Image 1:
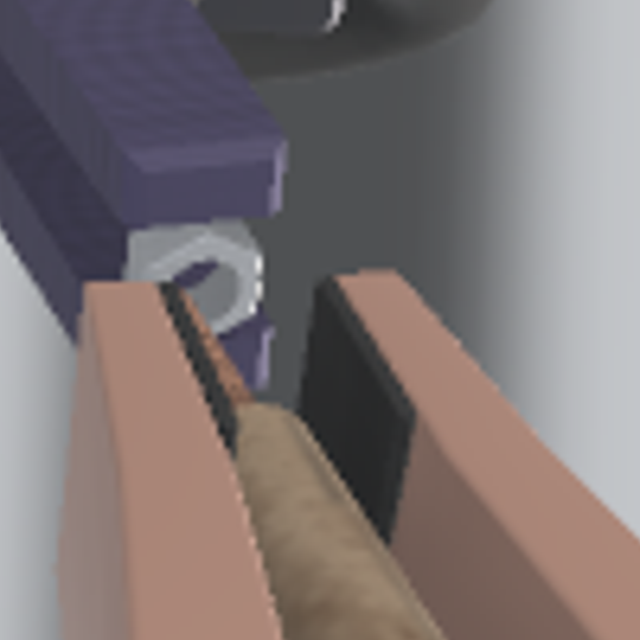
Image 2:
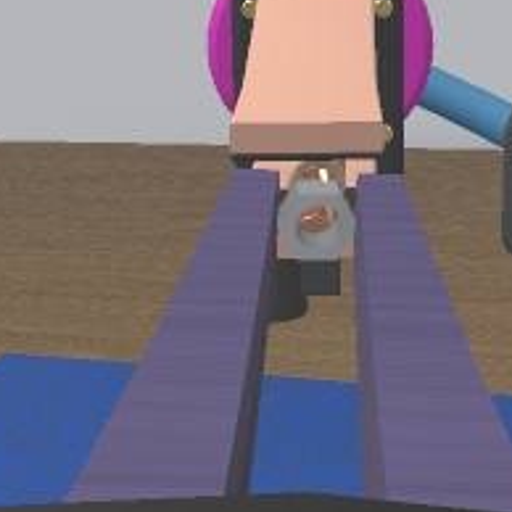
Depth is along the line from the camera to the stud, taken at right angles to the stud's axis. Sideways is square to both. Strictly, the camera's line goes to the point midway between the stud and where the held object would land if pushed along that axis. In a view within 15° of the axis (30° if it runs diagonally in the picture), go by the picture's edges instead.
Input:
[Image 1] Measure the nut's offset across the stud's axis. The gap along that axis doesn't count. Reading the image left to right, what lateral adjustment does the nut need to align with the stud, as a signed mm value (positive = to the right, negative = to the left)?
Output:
-3.9 mm
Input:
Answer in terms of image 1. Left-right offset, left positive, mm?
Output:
-3.9 mm
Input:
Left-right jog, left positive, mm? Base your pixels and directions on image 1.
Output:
3.9 mm
